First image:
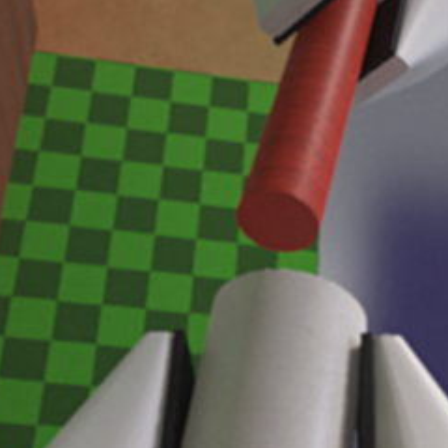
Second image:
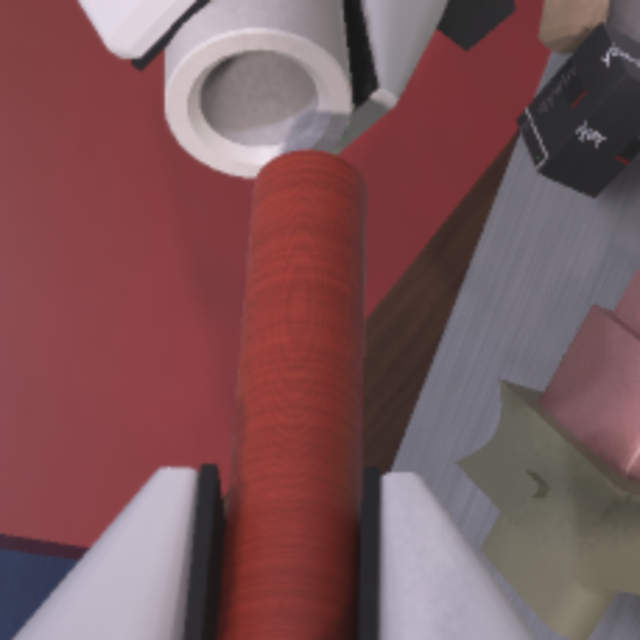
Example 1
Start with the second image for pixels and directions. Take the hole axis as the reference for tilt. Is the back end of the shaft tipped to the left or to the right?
left
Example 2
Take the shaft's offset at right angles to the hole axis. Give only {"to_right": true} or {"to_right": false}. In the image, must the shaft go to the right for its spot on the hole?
{"to_right": false}
